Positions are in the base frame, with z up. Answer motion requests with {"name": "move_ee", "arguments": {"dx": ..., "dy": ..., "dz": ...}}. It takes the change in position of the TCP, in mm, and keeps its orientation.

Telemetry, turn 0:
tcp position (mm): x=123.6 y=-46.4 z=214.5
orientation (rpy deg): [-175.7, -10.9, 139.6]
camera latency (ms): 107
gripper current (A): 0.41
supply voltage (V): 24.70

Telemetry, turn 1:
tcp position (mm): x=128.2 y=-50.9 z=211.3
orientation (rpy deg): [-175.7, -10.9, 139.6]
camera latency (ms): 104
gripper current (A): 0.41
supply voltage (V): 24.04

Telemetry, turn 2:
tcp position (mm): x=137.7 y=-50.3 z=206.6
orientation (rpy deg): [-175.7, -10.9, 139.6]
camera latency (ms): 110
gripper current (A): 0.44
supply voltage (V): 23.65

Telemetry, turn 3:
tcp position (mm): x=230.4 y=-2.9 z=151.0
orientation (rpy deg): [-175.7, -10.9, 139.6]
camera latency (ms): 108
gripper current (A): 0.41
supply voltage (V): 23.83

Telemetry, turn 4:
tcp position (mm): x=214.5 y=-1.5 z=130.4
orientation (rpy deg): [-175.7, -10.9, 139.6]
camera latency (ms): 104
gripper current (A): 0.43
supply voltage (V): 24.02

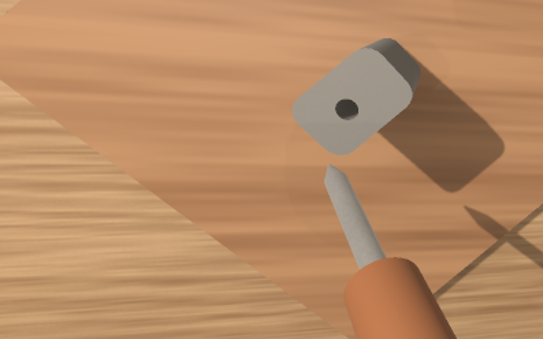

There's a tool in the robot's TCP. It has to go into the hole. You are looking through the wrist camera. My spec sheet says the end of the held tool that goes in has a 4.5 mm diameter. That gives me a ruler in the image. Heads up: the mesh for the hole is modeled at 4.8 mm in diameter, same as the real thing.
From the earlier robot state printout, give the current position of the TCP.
x=214.5 y=-1.5 z=130.4
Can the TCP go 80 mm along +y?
{"name": "move_ee", "arguments": {"dx": 0.0, "dy": 80.0, "dz": 0.0}}
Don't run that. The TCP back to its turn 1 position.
{"name": "move_ee", "arguments": {"dx": -86.3, "dy": -49.4, "dz": 80.9}}
